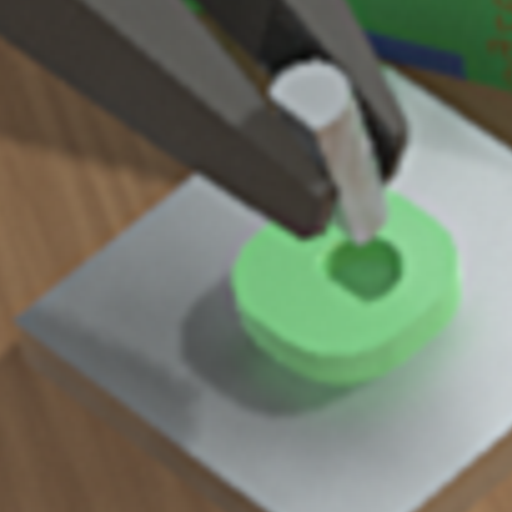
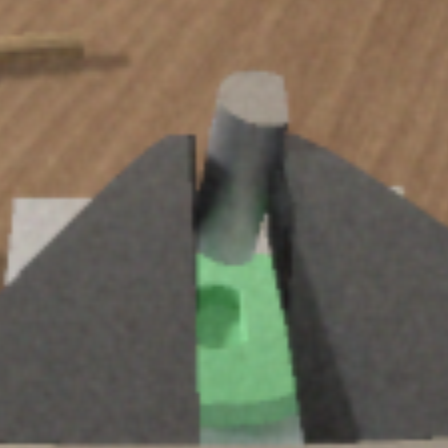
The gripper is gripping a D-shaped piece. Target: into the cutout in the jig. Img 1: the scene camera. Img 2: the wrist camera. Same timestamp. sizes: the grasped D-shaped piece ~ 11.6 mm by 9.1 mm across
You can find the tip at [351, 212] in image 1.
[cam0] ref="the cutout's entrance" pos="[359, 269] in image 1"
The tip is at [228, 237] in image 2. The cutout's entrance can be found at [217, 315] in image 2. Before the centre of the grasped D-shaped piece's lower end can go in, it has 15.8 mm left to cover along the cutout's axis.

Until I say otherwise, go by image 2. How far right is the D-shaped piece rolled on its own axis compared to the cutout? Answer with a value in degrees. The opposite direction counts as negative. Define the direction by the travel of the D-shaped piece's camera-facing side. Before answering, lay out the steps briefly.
Across its tip, its midline runs from [198, 234] to [258, 239]
Matched to the cutout, that would run from [199, 235] to [258, 238]
So it's rolled about 2° left
Final answer: -2
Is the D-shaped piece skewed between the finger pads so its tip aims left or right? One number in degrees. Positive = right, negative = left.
-7
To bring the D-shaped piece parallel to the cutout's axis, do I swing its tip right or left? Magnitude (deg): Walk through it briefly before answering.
Tip at [228, 237]
20 mm back along its center line: [251, 139]
If it were straight, that would be at [233, 139]
The difference has a component of 18.4 px right
At about 7.28 px/mm, that's 18.4 / 7.28 = 2.5 mm
Its rear end leans asin(2.5 / 20) = 7° that way, so its tip points left
Final answer: 7° right
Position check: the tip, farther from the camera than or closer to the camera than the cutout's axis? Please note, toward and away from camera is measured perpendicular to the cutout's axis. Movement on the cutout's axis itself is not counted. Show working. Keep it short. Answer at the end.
Image 2: tip at [228, 237], cutout at [217, 315]
Image 1: tip at [351, 212], cutout at [359, 269]
Let g be the gap along the axis, d the offset away from image 2's camera, and s the offset to the right in image 2
s ≈ 1.1 mm
In image 2 it looks 12.0 mm out along the axis: 0.62 g + 0.79 d = 12.0
In image 1 it looks 8.3 mm out along the axis: 0.67 g - 0.64 d - 0.38 s = 8.3
Solving: g = 15.7 mm, d = 2.8 mm
Final answer: farther
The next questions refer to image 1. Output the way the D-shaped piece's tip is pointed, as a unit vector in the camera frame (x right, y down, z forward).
[0.12, 0.44, 0.89]
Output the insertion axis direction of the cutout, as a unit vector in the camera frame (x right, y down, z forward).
[0.04, 0.53, 0.85]
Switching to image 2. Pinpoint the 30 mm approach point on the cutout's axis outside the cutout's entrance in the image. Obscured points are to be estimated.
[223, 183]
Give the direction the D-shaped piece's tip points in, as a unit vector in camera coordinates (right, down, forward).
[-0.13, 0.80, 0.59]
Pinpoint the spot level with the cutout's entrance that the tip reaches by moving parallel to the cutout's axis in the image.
[225, 302]
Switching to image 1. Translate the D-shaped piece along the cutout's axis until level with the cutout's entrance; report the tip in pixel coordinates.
[365, 283]
